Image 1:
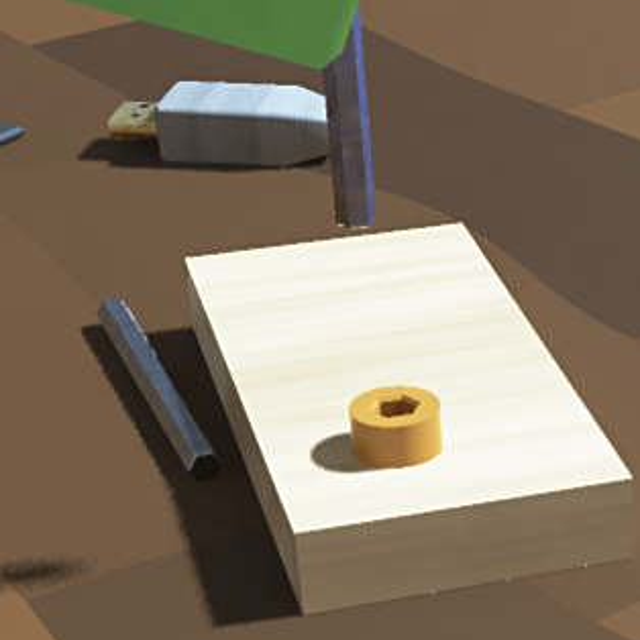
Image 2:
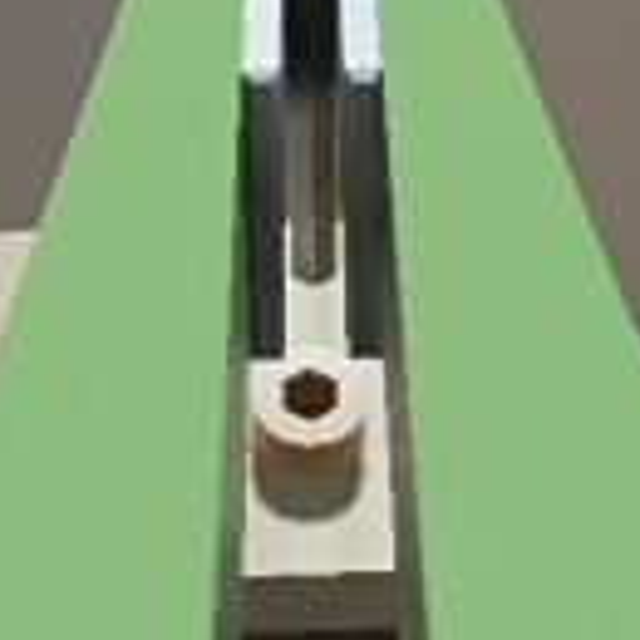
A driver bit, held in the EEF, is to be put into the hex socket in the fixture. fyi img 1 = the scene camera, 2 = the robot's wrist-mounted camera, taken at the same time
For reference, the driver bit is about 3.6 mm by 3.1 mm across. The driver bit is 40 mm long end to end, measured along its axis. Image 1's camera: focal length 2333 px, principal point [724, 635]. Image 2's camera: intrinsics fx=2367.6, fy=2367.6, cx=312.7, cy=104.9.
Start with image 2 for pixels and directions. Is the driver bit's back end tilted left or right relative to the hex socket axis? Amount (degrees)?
left, 1°

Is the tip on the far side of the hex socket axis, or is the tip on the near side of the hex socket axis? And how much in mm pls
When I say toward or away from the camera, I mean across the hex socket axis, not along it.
near side, 2 mm
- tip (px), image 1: [356, 223]
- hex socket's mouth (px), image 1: [394, 405]
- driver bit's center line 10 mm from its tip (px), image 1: [347, 112]
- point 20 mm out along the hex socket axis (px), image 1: [378, 201]
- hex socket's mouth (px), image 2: [310, 394]
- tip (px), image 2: [314, 268]
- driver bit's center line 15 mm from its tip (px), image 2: [312, 121]
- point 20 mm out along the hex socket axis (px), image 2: [314, 226]
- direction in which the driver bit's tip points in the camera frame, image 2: [0.01, 0.65, 0.76]
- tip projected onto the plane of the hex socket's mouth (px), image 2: [310, 419]
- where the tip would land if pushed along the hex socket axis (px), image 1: [371, 409]

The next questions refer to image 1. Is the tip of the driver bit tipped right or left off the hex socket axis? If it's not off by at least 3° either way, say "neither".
neither
